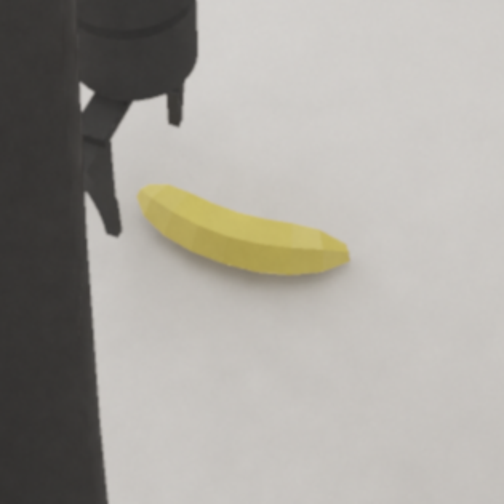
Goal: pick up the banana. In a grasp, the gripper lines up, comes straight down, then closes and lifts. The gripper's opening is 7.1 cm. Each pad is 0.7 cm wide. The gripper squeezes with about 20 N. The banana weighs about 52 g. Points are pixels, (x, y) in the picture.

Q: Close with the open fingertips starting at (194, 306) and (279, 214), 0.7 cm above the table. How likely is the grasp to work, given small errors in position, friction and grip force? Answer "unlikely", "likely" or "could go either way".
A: likely
